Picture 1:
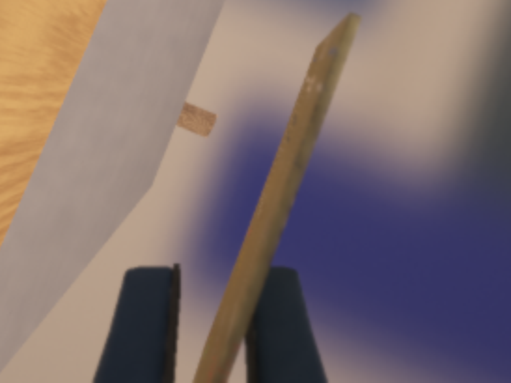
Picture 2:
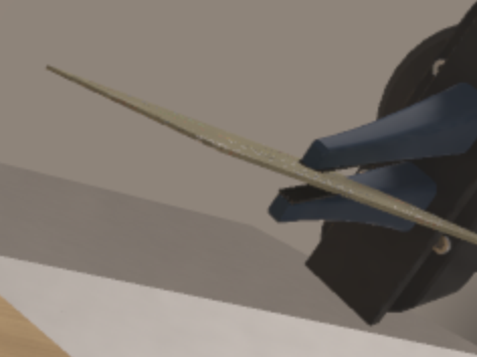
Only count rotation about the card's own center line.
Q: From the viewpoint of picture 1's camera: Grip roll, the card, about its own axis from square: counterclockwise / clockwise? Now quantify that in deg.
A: Clockwise, 22 deg
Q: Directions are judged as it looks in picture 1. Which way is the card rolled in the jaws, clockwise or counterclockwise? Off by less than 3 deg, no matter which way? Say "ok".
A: Clockwise
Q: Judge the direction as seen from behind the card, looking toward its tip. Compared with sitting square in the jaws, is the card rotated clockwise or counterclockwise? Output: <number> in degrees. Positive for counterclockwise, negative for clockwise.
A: -22
